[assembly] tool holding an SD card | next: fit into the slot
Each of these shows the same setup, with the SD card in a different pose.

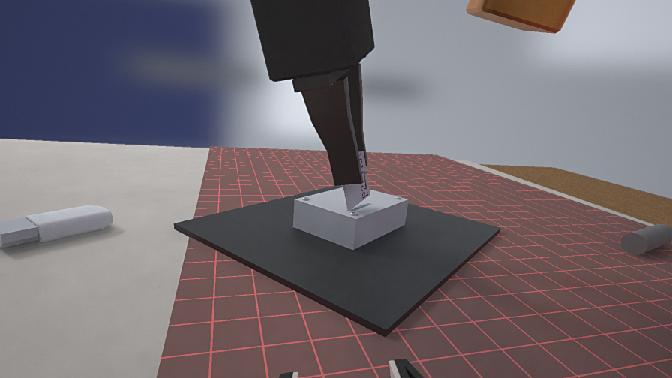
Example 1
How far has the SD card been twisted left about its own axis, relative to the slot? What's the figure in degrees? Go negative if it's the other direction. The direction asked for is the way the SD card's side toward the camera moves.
1
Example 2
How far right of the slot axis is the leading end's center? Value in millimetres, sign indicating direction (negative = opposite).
-0.9
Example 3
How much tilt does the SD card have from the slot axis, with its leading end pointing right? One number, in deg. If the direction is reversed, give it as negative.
14
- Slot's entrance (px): (360, 207)
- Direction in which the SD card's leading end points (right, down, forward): [0.18, 0.90, 0.39]

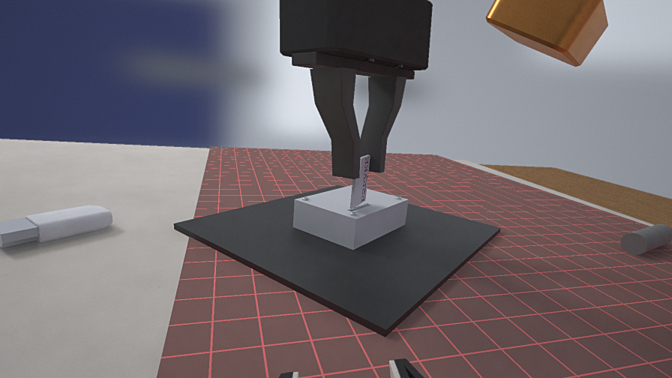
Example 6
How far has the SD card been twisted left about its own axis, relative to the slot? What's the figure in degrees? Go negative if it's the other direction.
-13
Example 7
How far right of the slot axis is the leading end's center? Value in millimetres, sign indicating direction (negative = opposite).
-1.6
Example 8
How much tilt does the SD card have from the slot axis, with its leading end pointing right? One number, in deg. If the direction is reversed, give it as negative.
0
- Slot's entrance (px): (360, 207)
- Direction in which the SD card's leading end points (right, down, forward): [-0.08, 0.96, 0.25]

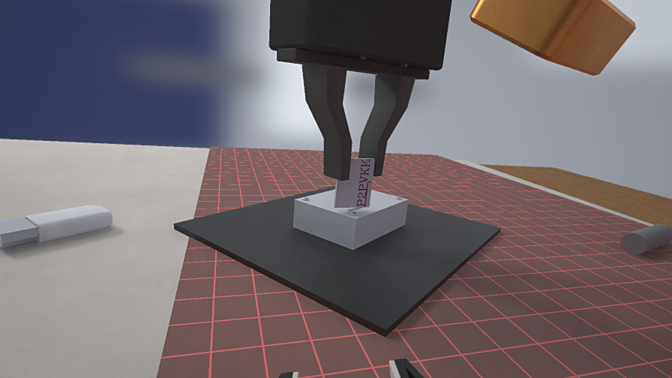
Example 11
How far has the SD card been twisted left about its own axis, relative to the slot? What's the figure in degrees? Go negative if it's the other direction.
33
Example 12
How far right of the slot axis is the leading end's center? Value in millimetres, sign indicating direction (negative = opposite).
-5.6
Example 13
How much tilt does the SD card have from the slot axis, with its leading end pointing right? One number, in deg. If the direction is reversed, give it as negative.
-1
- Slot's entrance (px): (360, 207)
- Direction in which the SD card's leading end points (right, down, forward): [-0.09, 0.96, 0.25]

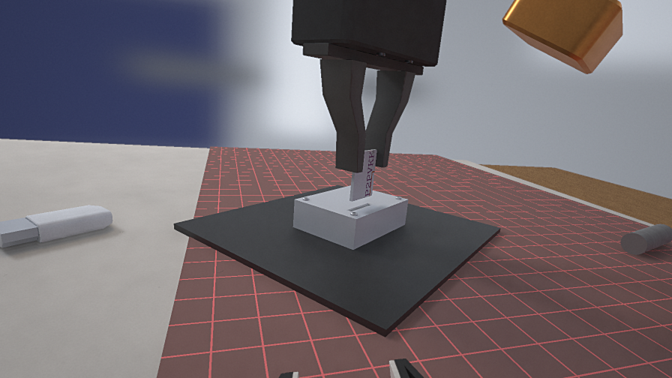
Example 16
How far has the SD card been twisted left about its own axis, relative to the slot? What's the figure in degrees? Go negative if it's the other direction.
0
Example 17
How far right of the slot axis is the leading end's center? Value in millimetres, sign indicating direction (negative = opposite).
0.0
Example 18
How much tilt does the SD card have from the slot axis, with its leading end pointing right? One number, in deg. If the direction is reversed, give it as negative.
0
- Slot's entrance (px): (360, 207)
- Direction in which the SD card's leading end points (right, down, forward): [-0.08, 0.96, 0.25]

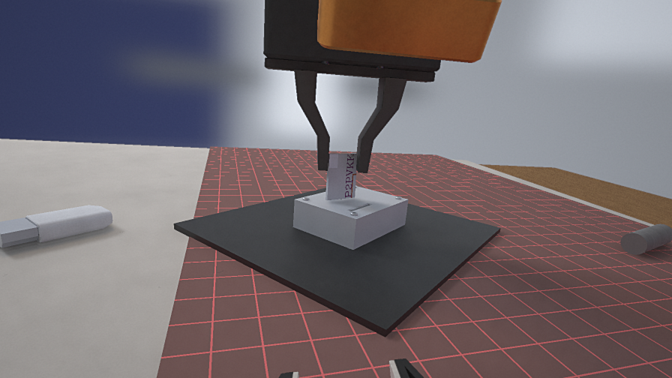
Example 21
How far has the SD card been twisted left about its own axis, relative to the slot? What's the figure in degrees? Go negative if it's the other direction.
17
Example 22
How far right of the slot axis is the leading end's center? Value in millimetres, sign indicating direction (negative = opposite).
-14.0
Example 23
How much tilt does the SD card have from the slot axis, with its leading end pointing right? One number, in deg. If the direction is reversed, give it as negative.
2
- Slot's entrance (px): (360, 207)
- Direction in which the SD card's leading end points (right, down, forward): [-0.06, 0.98, 0.20]

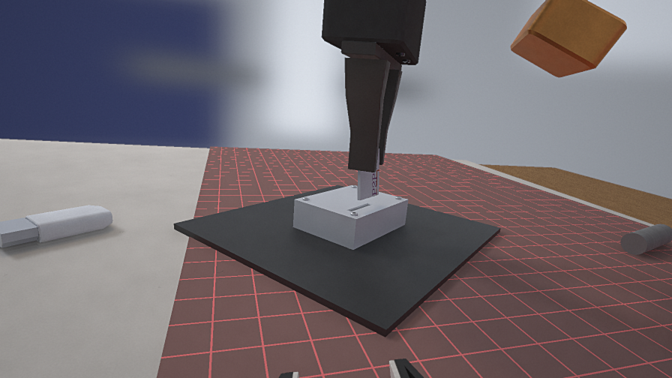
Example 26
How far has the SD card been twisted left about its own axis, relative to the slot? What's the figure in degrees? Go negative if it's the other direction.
-2
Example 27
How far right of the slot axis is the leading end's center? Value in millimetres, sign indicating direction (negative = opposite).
4.9
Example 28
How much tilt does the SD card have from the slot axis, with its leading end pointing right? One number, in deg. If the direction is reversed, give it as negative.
5
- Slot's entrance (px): (360, 207)
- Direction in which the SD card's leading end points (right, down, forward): [0.01, 0.99, 0.17]

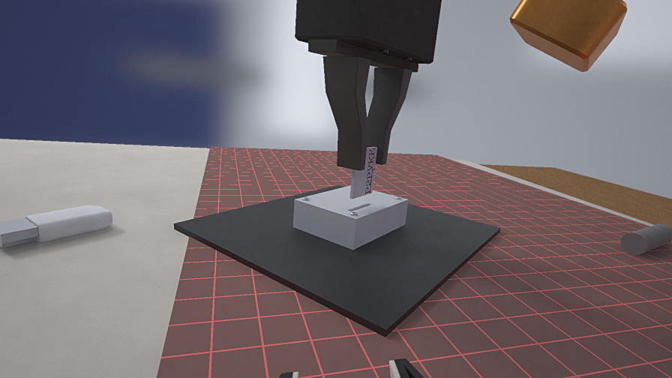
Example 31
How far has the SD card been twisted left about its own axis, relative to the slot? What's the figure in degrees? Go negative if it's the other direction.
0
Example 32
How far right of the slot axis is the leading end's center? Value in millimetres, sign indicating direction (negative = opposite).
0.0
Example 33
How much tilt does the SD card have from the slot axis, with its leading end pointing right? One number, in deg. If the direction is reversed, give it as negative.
0
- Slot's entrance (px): (360, 207)
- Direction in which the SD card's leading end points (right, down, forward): [-0.08, 0.96, 0.25]

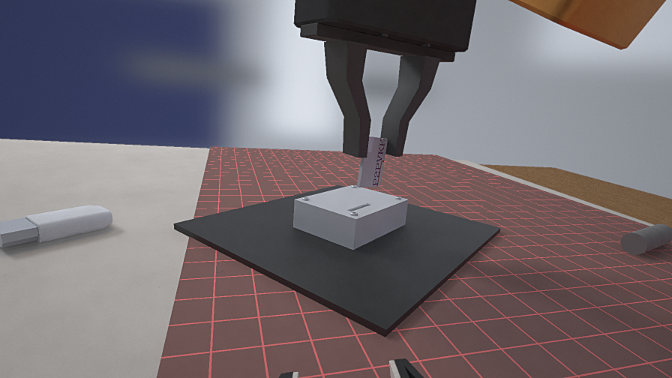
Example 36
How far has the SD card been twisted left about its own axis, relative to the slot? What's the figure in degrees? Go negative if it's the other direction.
2
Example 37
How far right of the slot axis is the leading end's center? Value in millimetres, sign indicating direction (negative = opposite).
4.1
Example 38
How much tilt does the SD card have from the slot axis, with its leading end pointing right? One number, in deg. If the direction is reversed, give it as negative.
-4
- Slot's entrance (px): (360, 207)
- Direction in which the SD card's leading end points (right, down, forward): [-0.15, 0.97, 0.16]
